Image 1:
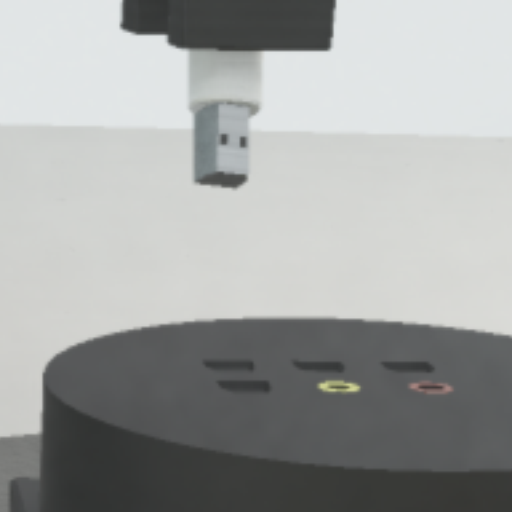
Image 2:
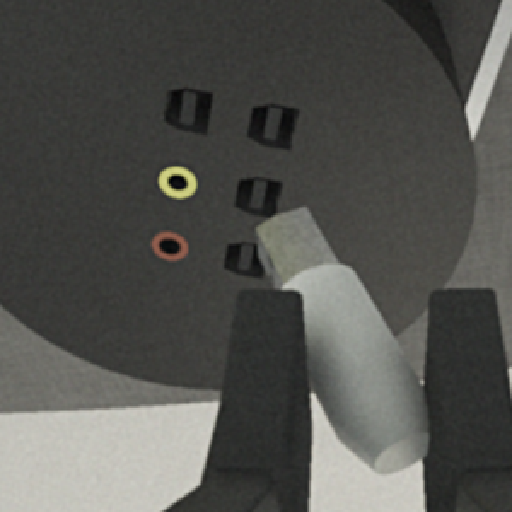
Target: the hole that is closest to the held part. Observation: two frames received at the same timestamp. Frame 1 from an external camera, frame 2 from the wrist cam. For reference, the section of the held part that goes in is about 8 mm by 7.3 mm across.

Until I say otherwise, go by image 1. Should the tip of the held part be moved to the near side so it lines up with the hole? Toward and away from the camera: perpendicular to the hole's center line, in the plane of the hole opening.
Yes

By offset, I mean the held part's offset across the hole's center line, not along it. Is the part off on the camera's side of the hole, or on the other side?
the other side

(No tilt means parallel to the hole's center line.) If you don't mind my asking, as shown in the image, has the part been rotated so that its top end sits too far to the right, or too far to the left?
Its top end sits 2° too far to the left.

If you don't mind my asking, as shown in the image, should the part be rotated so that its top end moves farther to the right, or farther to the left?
Its top end should move 2° farther to the right.

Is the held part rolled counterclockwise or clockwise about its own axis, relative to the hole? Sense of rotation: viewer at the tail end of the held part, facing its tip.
Counterclockwise

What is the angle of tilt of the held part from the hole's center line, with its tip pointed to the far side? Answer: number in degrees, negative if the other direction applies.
-25

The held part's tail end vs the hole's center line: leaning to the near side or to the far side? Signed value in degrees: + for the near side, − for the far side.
-25
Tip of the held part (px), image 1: (223, 180)
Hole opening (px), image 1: (230, 365)
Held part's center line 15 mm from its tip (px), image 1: (225, 92)
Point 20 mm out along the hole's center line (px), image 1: (237, 247)
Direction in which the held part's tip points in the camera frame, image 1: [-0.03, 0.99, -0.10]
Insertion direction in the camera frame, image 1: [-0.02, 0.94, 0.33]
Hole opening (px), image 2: (272, 126)
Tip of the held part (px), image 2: (281, 233)
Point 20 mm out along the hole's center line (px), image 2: (263, 197)
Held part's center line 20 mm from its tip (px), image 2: (340, 342)
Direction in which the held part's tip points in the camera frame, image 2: [-0.43, -0.60, 0.68]
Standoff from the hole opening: 30.4 mm
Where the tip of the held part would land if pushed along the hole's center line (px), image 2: (291, 117)
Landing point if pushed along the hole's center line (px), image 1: (213, 361)

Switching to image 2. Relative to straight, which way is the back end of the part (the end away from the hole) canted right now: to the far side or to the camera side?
Far side
